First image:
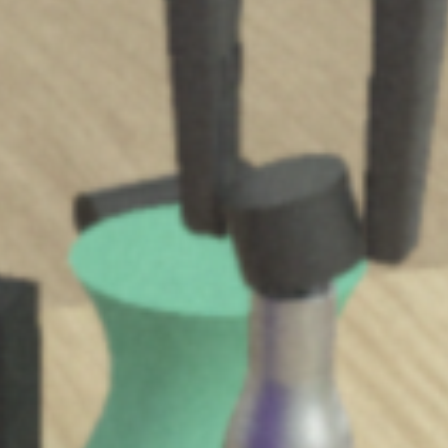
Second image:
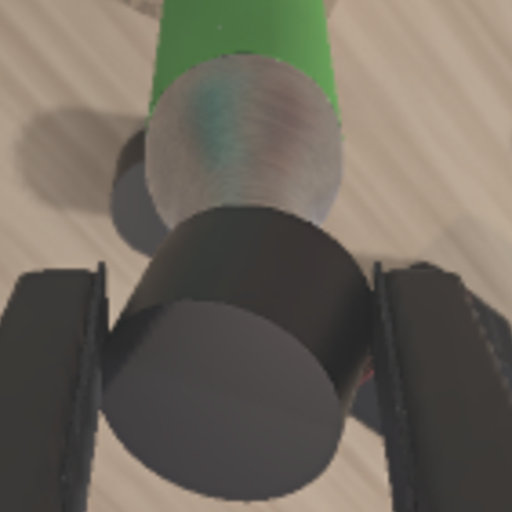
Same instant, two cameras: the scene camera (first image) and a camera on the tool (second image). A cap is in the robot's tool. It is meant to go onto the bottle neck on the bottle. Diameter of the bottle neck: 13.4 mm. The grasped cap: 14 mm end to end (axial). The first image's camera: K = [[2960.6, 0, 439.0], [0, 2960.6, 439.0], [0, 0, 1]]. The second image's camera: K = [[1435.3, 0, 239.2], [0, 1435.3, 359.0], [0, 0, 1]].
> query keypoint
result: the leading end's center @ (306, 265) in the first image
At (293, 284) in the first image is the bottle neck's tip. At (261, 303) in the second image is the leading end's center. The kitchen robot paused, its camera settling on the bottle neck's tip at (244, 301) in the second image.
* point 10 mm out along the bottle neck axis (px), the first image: (295, 222)
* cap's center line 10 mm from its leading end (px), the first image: (289, 205)
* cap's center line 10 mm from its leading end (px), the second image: (230, 374)
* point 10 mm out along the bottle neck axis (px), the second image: (245, 364)
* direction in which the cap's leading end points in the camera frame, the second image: [0.26, -0.60, 0.76]
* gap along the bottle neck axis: 2.8 mm
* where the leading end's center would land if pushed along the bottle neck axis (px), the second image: (261, 286)
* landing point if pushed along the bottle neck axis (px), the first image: (305, 282)
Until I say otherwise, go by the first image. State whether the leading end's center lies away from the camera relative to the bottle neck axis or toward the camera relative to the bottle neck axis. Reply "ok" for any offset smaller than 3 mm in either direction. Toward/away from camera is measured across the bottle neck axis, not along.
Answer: ok
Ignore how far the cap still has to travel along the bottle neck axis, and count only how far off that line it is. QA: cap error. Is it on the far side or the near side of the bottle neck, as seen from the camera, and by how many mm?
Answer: Far side, 1.0 mm
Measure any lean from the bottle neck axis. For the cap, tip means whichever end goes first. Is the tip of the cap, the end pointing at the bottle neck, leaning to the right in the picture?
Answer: Yes
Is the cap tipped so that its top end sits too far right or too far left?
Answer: left
